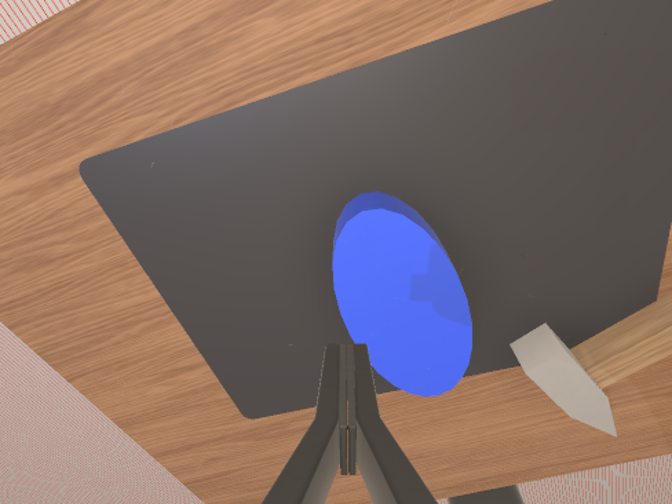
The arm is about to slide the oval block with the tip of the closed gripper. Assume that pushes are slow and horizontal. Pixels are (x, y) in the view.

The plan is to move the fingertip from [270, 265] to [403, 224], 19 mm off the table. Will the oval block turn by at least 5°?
Yes
